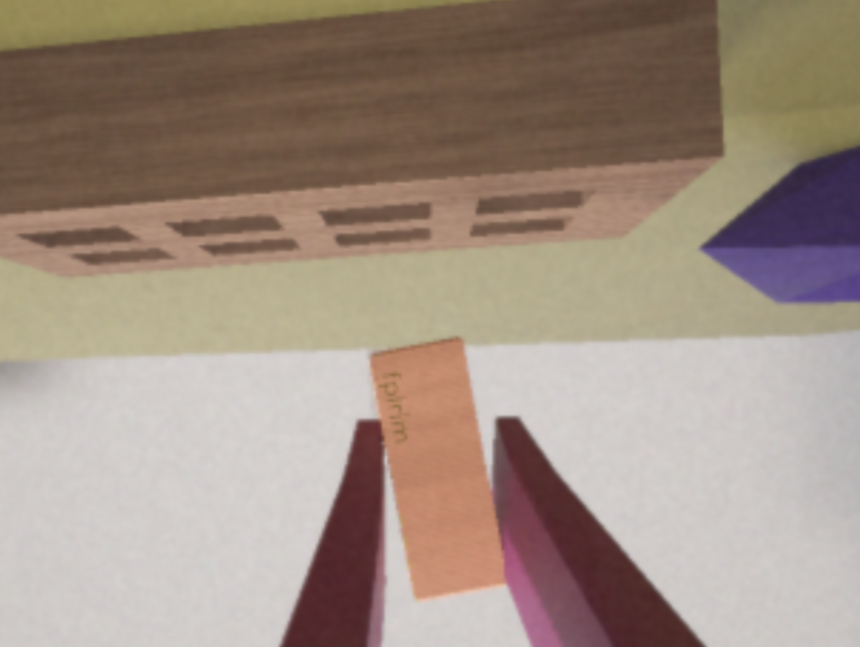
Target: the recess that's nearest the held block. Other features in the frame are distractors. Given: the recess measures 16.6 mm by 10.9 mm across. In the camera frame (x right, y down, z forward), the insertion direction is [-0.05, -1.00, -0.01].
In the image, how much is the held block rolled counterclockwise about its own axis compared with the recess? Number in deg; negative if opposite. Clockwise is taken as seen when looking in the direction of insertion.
-5
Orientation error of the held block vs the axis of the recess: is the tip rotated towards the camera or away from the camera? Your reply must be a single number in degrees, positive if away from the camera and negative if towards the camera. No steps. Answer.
-2
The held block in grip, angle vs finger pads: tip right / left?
left
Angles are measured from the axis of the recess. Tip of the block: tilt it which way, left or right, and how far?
7° to the right
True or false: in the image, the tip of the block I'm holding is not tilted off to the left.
False
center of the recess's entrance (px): [376, 214]
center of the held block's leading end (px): [413, 345]
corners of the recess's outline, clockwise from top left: [317, 211], [431, 202], [431, 218], [327, 226]
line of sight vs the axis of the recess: 77°
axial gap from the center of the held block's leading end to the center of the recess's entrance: 20.1 mm
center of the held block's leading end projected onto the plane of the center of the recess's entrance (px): [406, 212]
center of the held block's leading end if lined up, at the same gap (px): [384, 347]
